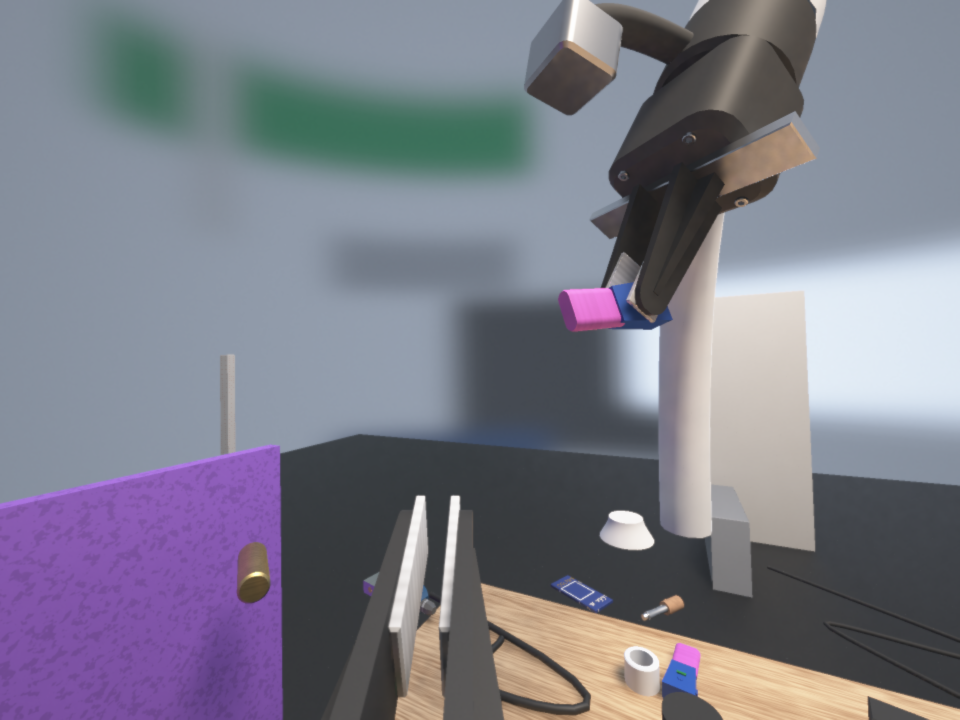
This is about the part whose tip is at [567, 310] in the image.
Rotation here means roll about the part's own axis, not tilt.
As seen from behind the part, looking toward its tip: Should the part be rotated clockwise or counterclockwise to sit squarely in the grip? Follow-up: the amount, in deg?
Counterclockwise, 17°
